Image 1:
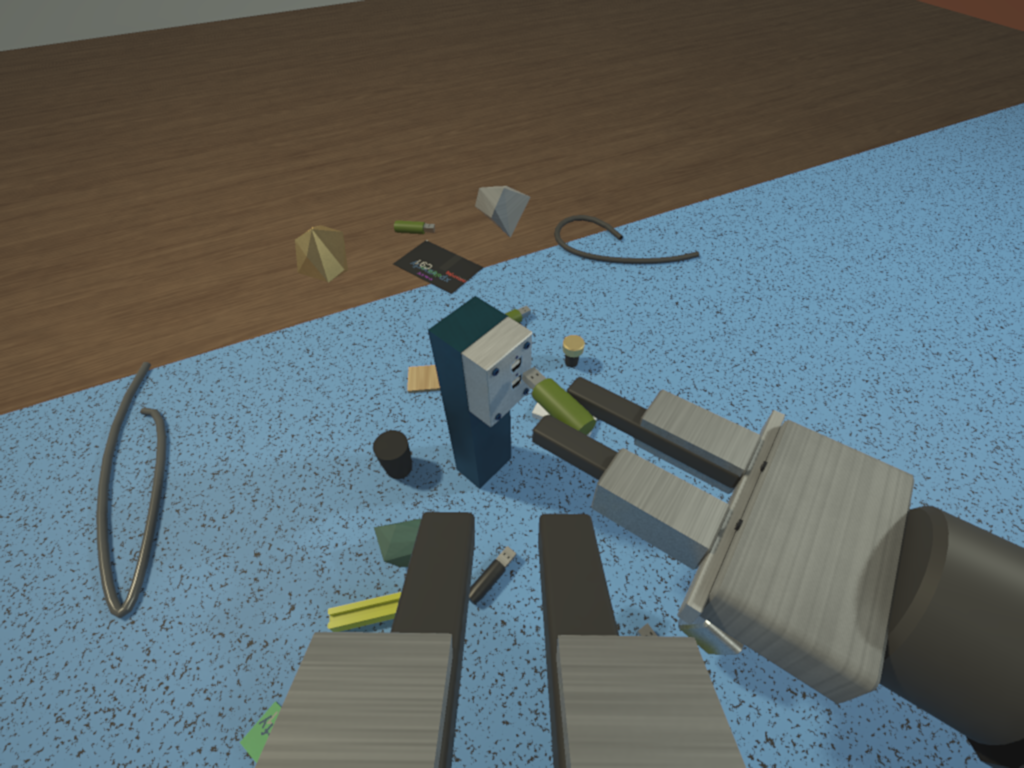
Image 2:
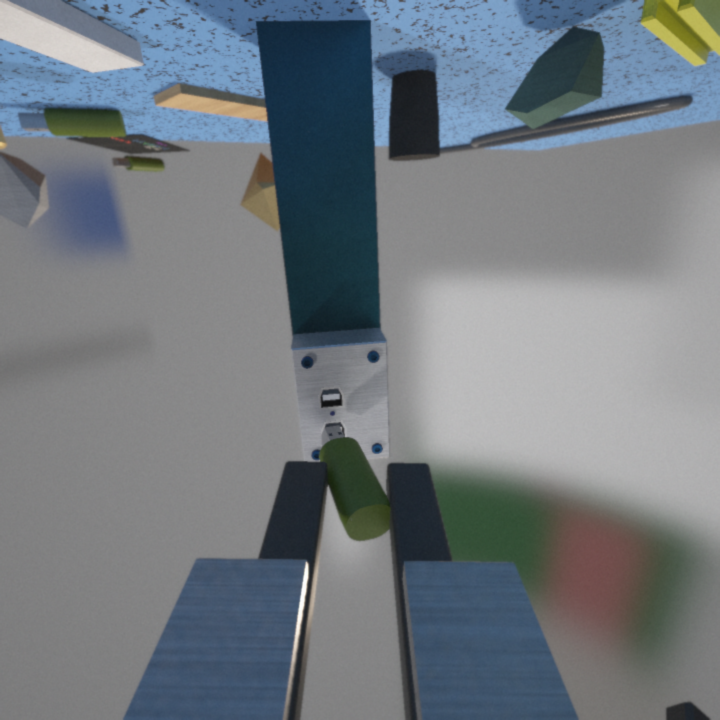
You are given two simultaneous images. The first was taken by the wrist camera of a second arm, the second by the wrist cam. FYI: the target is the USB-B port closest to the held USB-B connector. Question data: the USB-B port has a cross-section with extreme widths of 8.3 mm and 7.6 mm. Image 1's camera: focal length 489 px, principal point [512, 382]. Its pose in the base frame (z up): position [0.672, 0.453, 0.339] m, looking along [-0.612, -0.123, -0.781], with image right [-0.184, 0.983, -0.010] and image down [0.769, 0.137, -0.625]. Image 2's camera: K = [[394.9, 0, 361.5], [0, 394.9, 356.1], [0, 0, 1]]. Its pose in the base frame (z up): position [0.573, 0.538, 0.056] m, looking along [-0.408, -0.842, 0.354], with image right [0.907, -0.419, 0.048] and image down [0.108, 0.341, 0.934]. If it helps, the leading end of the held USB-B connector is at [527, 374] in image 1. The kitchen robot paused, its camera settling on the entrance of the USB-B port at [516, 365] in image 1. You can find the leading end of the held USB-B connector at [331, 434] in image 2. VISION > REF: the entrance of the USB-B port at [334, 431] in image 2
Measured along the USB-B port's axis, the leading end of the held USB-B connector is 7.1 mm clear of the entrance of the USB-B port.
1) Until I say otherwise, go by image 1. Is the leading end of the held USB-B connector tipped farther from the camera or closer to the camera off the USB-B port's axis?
Farther
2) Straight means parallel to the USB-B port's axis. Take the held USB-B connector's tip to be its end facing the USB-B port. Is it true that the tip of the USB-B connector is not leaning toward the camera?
Yes
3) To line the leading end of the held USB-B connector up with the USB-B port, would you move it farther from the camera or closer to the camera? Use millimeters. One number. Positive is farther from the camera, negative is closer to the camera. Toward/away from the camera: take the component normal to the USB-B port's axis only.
-3
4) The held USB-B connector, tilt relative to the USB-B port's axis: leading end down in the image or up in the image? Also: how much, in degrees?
Up, 8.3°
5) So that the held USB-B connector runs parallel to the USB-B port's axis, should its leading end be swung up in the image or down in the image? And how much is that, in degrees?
Down, 8.3°
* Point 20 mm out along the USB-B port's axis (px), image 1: [545, 384]
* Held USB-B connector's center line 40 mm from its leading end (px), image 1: [577, 421]
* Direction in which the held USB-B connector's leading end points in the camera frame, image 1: [-0.61, -0.60, 0.52]
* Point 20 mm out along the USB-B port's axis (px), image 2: [336, 461]
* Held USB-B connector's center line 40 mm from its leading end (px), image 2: [363, 507]
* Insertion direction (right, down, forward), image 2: [-0.11, -0.35, 0.93]
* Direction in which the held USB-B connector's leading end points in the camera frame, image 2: [-0.30, -0.35, 0.89]
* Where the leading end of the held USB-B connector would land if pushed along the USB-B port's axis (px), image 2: [331, 424]
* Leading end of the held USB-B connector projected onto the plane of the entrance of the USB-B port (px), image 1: [517, 367]
